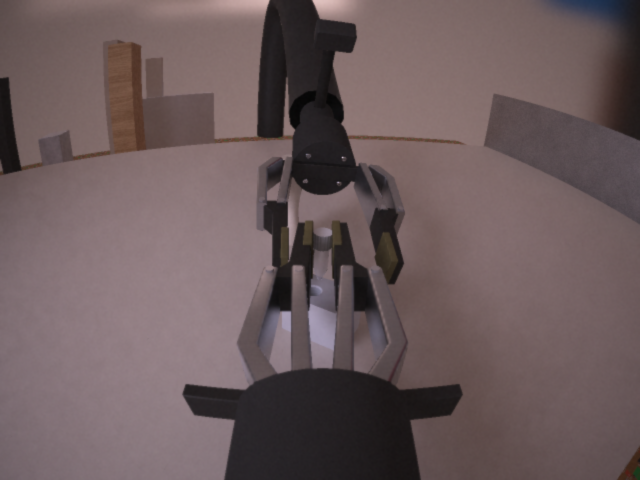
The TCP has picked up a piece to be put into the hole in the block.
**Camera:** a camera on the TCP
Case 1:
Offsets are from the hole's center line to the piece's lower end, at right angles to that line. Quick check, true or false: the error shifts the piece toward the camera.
False

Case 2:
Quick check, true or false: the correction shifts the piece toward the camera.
True

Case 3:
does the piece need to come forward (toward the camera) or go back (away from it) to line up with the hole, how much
forward, 2.3 mm

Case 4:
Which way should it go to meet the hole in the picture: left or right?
Left
